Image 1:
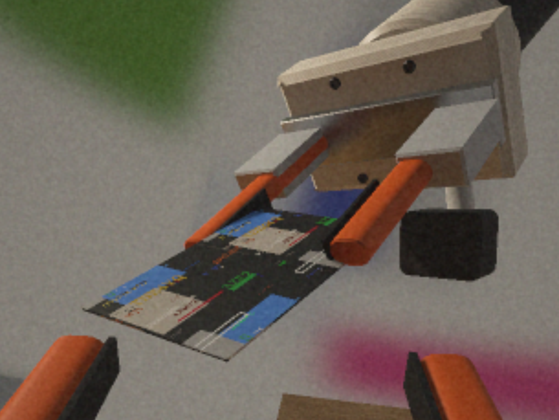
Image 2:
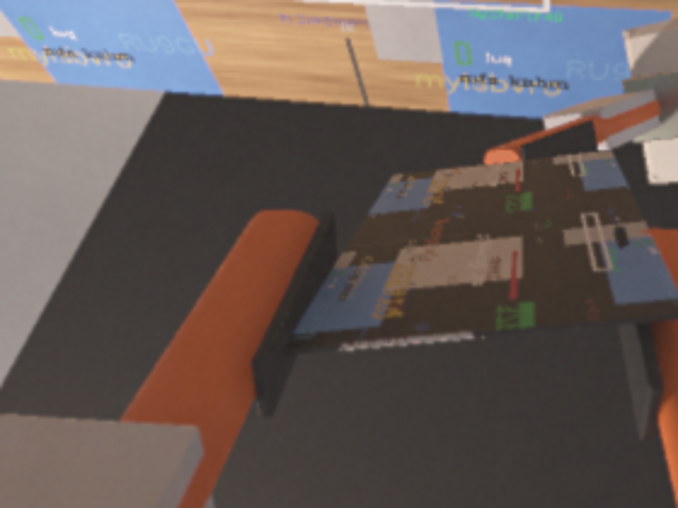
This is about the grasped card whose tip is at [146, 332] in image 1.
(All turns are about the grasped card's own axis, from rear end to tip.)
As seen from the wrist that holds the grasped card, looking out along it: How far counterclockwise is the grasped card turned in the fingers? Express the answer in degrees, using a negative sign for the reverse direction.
+9.8

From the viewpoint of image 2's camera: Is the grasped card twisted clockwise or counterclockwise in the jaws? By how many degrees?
Counterclockwise, 9.8°

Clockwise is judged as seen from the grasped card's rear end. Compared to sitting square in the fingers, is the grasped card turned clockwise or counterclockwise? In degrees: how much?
Counterclockwise, 9.8°

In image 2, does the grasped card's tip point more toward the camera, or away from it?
Away

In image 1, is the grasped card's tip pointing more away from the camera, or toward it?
Toward
